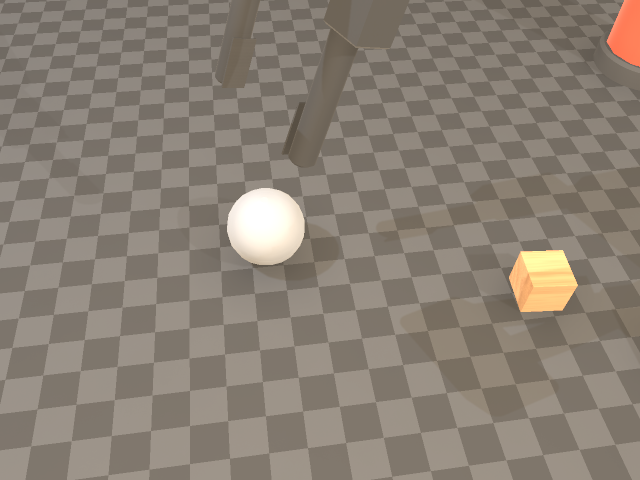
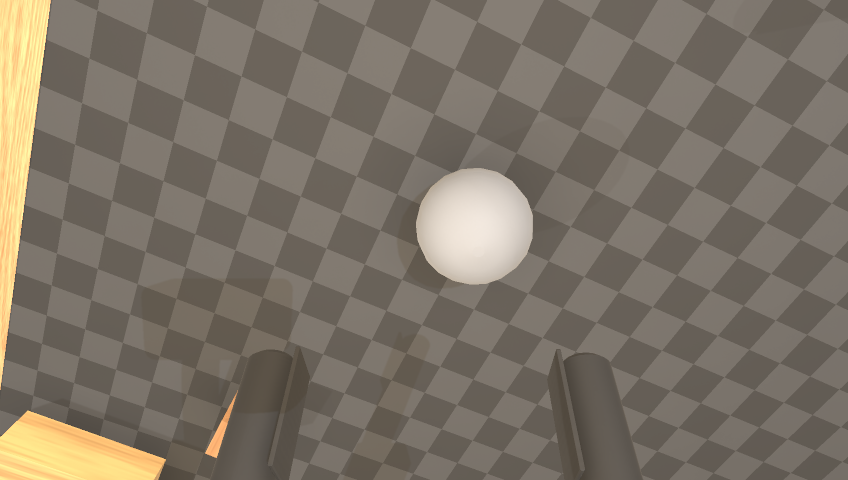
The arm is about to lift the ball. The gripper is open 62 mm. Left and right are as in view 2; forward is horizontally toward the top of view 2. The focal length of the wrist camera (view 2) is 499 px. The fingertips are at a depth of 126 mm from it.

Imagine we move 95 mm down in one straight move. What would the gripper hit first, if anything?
The ball

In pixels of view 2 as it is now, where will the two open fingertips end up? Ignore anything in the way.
(359, 221) and (504, 221)

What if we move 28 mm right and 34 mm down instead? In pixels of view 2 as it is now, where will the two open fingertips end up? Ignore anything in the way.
(421, 294) and (619, 295)

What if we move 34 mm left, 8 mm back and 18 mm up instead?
(142, 439) and (413, 443)

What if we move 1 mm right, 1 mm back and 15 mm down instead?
(322, 330) and (544, 332)

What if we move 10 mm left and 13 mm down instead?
(282, 333) and (506, 335)

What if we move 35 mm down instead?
(332, 291) and (528, 293)

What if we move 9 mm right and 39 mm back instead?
(351, 474) and (570, 477)

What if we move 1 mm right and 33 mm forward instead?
(293, 244) and (569, 245)

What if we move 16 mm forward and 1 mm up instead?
(298, 310) and (559, 312)
